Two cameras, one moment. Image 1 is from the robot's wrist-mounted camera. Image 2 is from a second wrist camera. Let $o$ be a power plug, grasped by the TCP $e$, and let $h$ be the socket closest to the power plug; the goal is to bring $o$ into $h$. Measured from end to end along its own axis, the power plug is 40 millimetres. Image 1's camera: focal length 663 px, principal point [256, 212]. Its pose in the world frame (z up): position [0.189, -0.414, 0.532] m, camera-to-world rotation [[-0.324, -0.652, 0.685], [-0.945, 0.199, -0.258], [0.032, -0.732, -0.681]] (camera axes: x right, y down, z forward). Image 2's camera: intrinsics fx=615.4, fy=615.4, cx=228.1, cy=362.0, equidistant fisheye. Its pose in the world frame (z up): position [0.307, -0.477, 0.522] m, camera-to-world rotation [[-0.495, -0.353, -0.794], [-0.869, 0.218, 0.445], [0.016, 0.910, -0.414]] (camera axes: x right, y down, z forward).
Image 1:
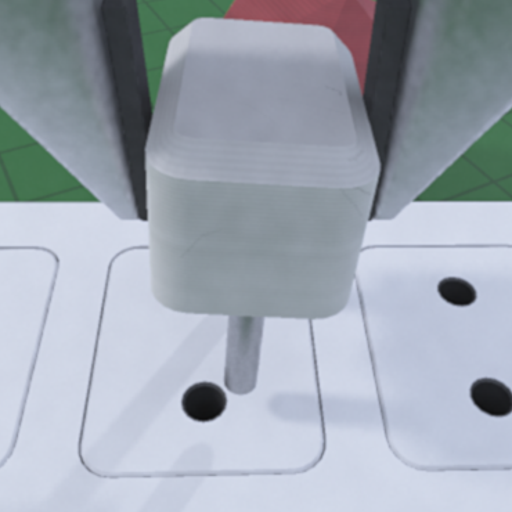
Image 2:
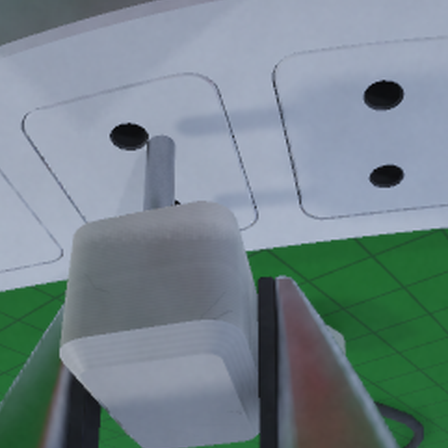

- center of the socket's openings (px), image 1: [205, 343]
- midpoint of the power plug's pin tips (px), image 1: [241, 328]
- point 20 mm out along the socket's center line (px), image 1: [202, 248]
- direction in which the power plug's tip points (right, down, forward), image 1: [-0.08, 0.78, 0.63]
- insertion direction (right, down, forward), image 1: [-0.03, 0.73, 0.68]
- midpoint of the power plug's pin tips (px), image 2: [176, 185]
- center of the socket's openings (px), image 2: [148, 174]
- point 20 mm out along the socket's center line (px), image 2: [141, 273]
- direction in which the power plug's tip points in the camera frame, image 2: [-0.05, -0.88, 0.48]
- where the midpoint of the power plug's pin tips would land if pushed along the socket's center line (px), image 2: [177, 169]
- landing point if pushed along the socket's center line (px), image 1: [240, 343]

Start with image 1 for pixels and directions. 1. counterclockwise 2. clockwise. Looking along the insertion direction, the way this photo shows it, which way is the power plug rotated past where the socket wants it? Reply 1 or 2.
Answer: 2

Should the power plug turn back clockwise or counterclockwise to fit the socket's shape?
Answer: counterclockwise

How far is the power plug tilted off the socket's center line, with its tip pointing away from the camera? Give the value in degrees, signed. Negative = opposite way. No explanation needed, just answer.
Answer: -4

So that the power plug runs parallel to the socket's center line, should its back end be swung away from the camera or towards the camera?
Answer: towards

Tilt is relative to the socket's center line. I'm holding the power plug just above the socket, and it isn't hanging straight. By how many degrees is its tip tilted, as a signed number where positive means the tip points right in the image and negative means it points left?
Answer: -3°

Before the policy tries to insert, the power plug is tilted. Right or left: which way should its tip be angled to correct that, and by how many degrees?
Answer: Right, 3 degrees

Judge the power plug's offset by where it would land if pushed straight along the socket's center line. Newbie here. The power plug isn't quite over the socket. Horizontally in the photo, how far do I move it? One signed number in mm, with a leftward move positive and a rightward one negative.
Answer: +5.1 mm

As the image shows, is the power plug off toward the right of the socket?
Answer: Yes
